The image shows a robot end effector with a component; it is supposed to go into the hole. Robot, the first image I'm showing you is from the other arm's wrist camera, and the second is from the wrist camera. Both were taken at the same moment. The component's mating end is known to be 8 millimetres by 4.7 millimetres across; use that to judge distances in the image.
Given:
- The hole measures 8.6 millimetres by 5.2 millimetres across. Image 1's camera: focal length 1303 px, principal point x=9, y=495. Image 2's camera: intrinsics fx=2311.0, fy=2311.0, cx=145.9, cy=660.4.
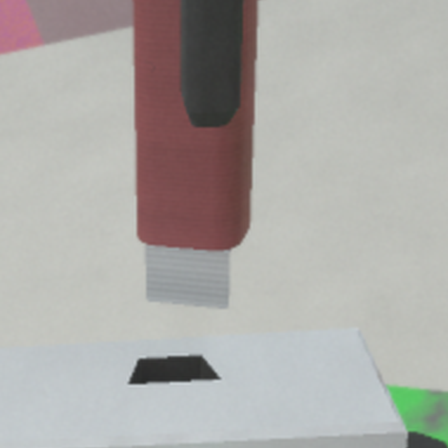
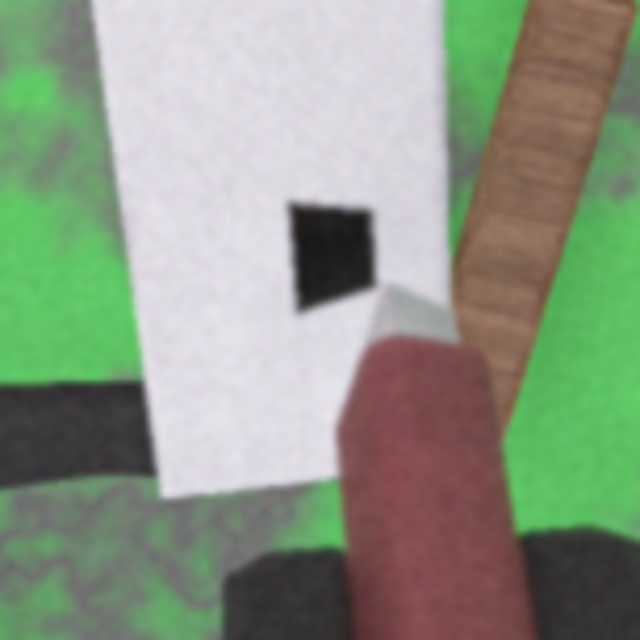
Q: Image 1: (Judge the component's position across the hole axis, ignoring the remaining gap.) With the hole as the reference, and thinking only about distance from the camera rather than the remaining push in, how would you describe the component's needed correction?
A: Closer to the camera
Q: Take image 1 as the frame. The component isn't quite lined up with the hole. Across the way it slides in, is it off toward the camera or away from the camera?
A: away
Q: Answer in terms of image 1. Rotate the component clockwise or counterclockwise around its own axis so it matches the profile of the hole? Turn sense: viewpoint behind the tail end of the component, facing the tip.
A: Counterclockwise
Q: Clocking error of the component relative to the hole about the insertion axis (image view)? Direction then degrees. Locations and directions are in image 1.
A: CW 19 deg
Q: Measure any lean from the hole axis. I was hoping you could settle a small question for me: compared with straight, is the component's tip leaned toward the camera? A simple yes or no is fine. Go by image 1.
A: No
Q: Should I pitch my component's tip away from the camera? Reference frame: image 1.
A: No.
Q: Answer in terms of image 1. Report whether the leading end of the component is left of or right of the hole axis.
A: Right
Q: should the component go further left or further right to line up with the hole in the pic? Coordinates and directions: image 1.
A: further left
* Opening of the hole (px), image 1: x=172, y=369
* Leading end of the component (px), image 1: x=193, y=294
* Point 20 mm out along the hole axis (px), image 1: x=170, y=166
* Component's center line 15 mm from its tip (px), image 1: x=194, y=143
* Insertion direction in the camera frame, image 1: [0.07, 0.84, 0.54]
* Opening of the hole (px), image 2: x=333, y=254
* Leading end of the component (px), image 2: x=402, y=334
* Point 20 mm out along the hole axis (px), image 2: x=371, y=457
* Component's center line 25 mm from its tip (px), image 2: x=439, y=614
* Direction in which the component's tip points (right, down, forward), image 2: [0.00, -0.71, 0.70]
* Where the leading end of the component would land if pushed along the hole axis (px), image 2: x=390, y=277
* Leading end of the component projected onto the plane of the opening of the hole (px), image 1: x=193, y=351
